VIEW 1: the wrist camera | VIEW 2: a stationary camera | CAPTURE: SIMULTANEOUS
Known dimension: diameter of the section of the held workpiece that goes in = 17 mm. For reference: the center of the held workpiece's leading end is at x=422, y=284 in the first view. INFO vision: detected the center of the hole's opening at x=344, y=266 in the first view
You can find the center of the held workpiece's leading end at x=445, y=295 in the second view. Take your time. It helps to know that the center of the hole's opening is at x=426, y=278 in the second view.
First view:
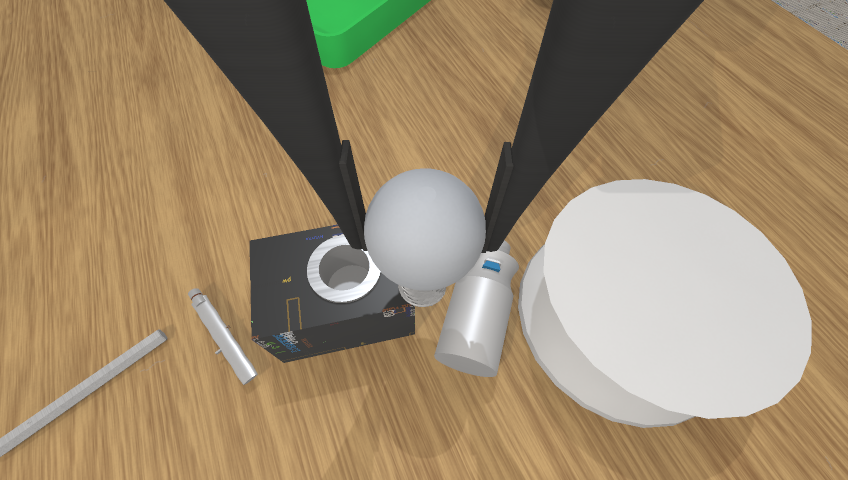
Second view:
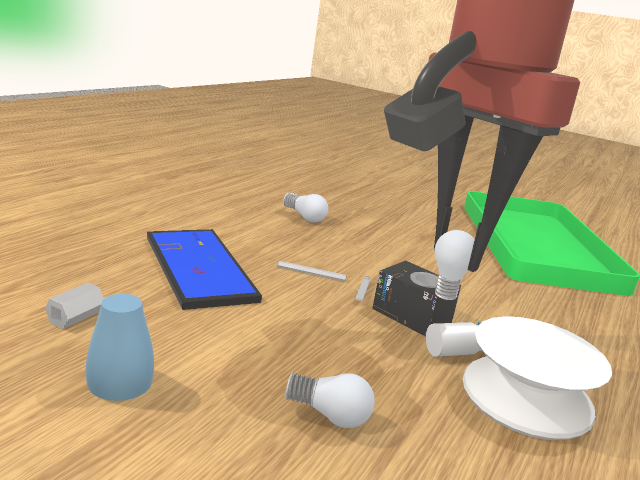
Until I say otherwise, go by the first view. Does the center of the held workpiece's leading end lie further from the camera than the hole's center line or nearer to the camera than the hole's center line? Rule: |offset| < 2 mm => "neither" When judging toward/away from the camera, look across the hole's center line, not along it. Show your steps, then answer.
The first view: bottom at x=422, y=284, hole at x=344, y=266
The second view: bottom at x=445, y=295, hole at x=426, y=278
Let g be the gap along the axis, d the offset away from the first view's camera, and s the offset to the right in the first view
s ≈ 25.4 mm
In the first view it looks -14.9 mm out along the axis: 0.46 g + 0.87 d - 0.18 s = -14.9
In the second view it looks -8.7 mm out along the axis: 0.92 g + 0.35 d - 0.19 s = -8.7
Solving: g = 0.4 mm, d = -12.1 mm
Answer: Nearer
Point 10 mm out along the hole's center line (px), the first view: x=339, y=253
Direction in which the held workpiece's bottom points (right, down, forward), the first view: [-0.01, 0.48, 0.88]
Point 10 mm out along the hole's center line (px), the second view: x=429, y=267
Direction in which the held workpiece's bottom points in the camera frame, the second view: [-0.13, 0.92, 0.37]
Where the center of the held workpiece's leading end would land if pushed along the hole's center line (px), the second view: x=445, y=295
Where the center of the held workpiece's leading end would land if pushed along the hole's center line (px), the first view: x=422, y=285
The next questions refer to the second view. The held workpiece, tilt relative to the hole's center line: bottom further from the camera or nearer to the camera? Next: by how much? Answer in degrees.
0 degrees
